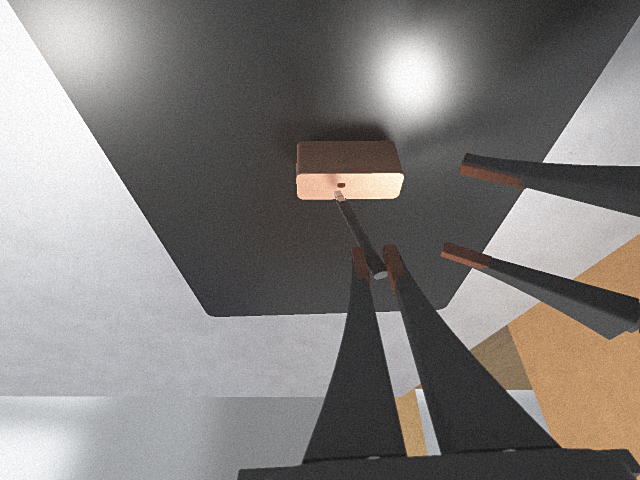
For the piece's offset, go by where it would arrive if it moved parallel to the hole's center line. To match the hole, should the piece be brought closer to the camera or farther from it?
Closer
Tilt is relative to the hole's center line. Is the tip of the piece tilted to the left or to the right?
The tip is tilted to the left.
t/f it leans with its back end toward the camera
true
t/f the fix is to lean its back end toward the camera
false
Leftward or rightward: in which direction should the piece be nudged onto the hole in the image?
Rightward
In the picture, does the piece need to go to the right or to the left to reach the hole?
It needs to go to the right.
